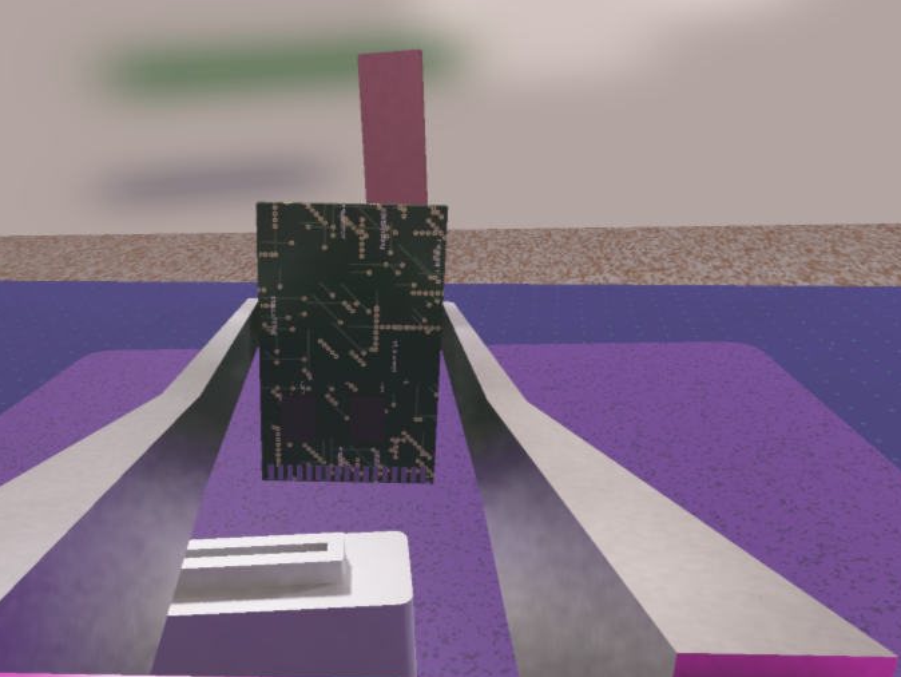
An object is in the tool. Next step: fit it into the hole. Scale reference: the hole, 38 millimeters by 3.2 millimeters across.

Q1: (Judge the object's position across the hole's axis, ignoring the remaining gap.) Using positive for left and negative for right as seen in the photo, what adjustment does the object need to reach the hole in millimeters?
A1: +24.3 mm
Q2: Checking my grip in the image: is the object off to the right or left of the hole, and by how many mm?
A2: Right, 24.3 mm
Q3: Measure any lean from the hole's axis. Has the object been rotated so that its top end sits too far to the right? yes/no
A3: yes
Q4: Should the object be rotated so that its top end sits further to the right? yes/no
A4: no
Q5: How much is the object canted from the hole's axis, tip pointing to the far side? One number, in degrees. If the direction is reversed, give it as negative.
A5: 1
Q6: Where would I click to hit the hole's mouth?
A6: (240, 551)
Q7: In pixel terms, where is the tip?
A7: (347, 480)
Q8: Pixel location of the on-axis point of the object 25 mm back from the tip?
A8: (349, 370)
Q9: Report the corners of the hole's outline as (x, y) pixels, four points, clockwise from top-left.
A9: (155, 551), (328, 542), (327, 551), (151, 560)
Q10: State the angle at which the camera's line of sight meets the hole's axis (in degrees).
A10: 57
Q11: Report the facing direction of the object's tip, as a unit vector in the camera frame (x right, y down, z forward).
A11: [-0.02, 0.96, 0.28]
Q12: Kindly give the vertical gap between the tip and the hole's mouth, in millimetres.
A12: 14.9
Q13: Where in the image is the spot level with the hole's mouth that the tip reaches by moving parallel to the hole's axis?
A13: (352, 541)
